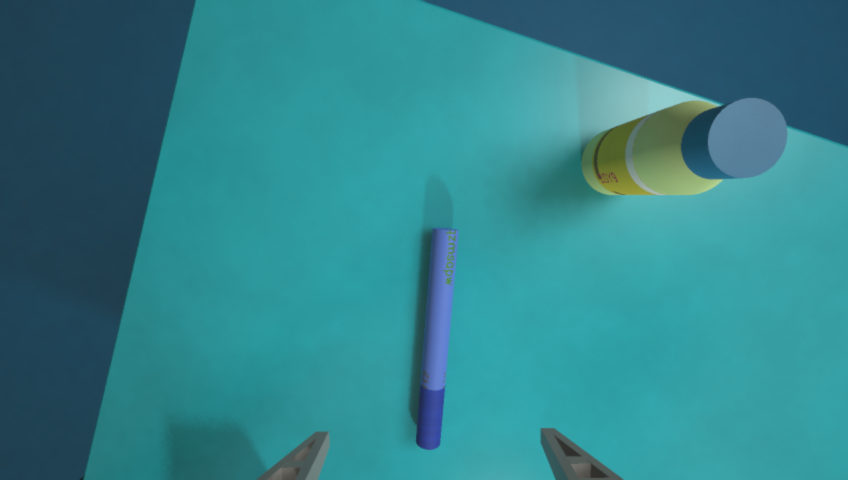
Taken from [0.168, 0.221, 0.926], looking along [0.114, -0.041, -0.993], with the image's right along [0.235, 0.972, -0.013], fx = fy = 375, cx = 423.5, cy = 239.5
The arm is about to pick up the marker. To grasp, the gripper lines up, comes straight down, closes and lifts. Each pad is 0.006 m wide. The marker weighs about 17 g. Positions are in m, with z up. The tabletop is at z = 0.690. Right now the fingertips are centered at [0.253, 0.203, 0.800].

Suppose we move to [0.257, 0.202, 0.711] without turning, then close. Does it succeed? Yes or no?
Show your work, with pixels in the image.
Open fingertips: [369, 348] and [496, 345]
Their height above the table: 0.021 m
Way in: clear.
Between the pads: nothing. They close 0.005 m short of it.
Answer: No
